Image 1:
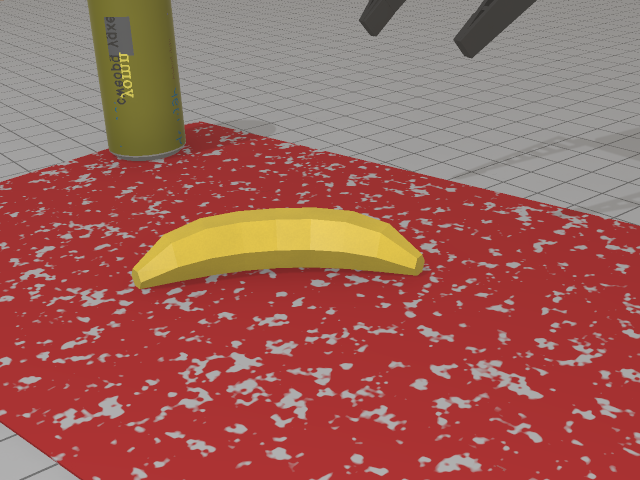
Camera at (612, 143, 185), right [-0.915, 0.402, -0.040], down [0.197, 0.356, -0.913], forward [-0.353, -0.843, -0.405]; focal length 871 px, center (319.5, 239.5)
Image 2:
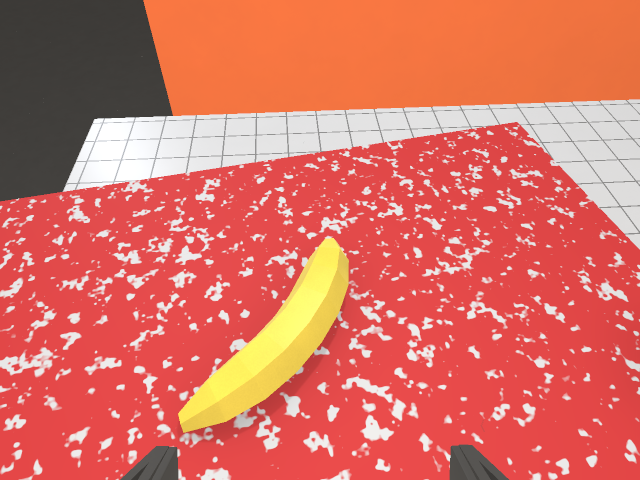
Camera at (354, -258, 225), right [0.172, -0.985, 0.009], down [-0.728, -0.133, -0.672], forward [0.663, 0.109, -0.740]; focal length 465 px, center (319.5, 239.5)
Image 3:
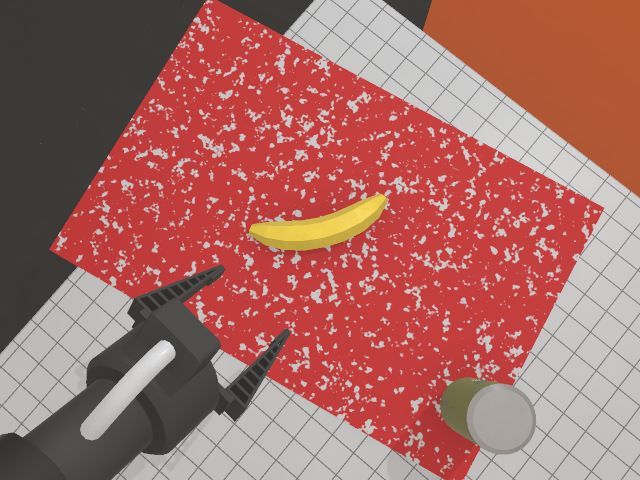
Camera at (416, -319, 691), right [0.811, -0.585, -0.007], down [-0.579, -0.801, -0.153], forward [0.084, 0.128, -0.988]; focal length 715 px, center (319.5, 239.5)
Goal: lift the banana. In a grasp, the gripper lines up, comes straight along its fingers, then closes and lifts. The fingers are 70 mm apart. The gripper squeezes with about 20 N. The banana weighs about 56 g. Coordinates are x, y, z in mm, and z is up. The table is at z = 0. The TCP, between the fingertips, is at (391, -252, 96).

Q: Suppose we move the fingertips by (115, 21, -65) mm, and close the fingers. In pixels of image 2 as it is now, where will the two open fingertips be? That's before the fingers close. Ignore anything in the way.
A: (247, 270) and (379, 270)

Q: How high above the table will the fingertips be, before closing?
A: 31 mm

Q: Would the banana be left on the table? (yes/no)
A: yes

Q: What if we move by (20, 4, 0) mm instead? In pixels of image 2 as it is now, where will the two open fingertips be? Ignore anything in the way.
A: (192, 392) and (435, 391)

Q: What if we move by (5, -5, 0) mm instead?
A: (204, 452) and (468, 451)

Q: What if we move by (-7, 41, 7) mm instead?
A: (4, 457) and (289, 455)
